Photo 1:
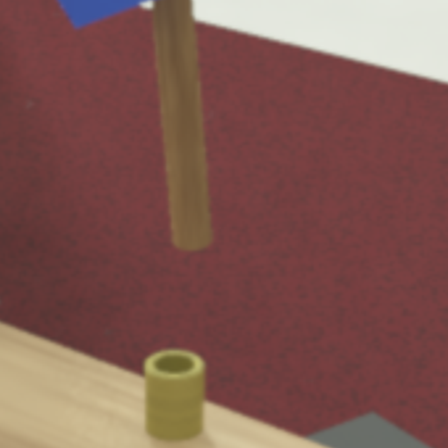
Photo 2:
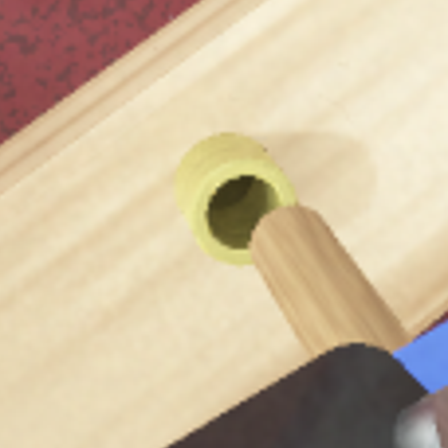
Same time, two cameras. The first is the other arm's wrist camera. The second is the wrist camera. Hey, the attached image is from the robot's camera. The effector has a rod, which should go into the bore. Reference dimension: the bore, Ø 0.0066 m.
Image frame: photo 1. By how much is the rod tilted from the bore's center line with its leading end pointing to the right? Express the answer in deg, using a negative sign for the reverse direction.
5

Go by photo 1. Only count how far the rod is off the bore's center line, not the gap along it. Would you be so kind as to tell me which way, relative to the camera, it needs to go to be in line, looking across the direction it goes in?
Toward the camera

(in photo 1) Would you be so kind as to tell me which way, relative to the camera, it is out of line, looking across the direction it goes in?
Away from the camera

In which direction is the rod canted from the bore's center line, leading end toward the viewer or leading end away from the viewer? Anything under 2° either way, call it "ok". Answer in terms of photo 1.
Away

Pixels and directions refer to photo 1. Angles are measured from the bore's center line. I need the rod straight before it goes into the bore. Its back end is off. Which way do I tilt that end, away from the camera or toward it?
Away from the camera.
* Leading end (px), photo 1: (192, 240)
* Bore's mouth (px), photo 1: (174, 363)
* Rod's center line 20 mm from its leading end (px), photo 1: (182, 124)
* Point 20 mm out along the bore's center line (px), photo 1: (174, 249)
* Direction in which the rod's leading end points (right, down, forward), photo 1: [0.04, 0.86, 0.50]
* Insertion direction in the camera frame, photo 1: [-0.03, 0.90, 0.44]
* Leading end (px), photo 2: (289, 243)
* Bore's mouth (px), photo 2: (245, 213)
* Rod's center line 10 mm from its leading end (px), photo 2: (323, 294)
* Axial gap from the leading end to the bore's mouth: 0.0210 m
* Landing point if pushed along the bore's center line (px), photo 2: (244, 180)
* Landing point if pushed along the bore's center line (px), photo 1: (191, 360)

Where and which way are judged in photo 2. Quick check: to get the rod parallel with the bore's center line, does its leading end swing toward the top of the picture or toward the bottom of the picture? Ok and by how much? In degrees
6° down

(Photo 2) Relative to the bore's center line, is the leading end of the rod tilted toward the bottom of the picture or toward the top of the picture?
Up
